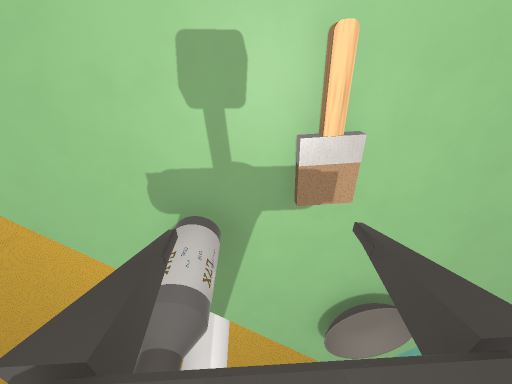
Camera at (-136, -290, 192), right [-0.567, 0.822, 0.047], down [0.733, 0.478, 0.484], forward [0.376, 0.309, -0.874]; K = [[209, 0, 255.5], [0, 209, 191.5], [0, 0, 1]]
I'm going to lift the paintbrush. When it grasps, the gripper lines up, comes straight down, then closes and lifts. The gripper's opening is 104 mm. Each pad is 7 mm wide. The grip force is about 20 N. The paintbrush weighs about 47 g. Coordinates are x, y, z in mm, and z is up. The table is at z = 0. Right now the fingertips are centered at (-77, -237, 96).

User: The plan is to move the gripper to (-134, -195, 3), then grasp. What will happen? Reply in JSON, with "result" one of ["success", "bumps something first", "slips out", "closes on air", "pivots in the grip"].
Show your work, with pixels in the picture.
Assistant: Open fingertips: (274, 145) and (383, 142)
Their height above the table: 3 mm
Way in: clear.
The fingers overlap it by 10 mm from their tips.
Width at the pads: 58 mm
Once gripped, the pads press on it head-on.
Weight: about 47 g
Center of mass: (329, 146), 2 mm horizontally from the middle of where it's gripped
The pads can hold that.
Answer: {"result": "success"}
